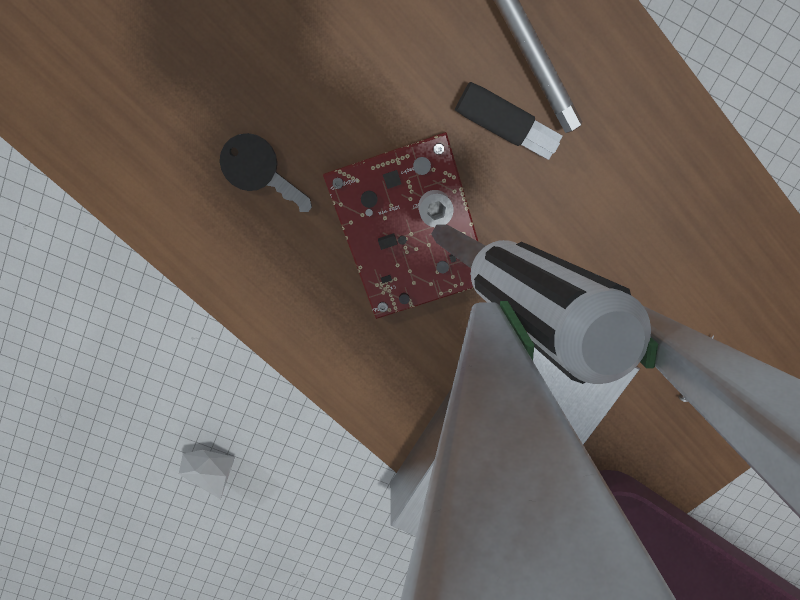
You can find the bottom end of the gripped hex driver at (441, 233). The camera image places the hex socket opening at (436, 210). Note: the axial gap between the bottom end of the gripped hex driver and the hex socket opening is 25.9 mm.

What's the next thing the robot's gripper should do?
Swing the gripped hex driver's tail end 8 deg to the left and 4 deg toward the bottom of the picture, pivoting on its leading end. Turn it 19 deg anticlockwise, as seen from its tail end. Shift the gripped hex driver 4.5 mm toward the top of the picture. Then push it straight in.
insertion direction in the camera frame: [-0.02, -0.32, 0.95]
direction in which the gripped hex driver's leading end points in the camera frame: [-0.16, -0.25, 0.96]
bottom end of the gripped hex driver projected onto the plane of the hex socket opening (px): (435, 220)
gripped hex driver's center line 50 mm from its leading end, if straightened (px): (455, 266)
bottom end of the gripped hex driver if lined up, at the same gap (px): (441, 222)
